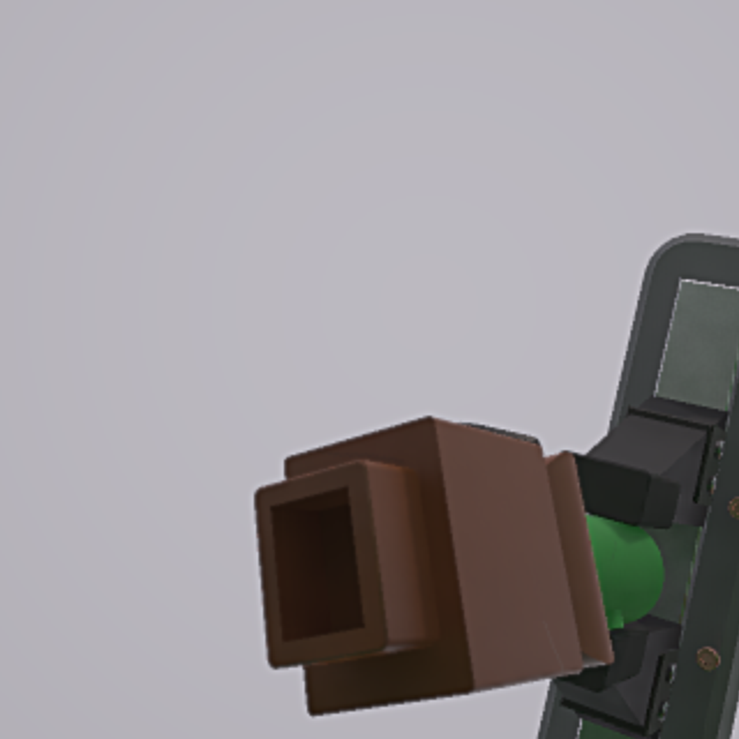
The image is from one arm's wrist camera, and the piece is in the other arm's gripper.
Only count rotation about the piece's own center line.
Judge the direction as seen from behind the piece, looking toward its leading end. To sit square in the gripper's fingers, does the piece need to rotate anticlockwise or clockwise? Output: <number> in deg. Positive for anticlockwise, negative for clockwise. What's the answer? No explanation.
26
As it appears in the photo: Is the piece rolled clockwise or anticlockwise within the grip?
anticlockwise
